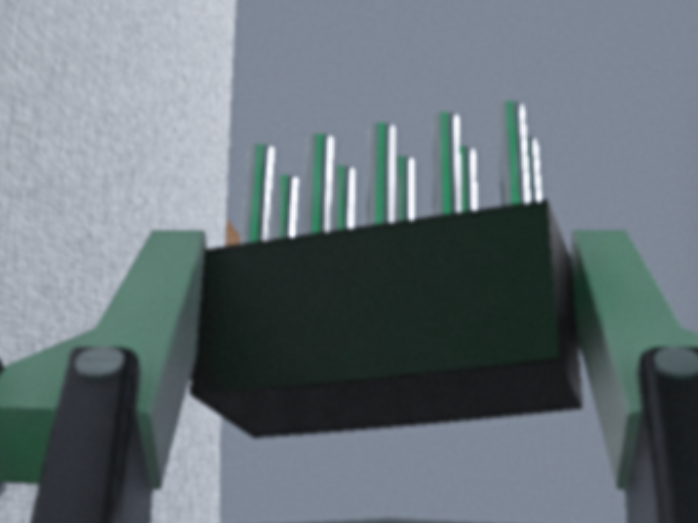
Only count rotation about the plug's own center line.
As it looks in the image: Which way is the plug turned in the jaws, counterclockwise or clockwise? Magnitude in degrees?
18° counterclockwise
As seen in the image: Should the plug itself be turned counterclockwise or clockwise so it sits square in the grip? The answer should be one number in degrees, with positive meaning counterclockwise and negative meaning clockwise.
-18
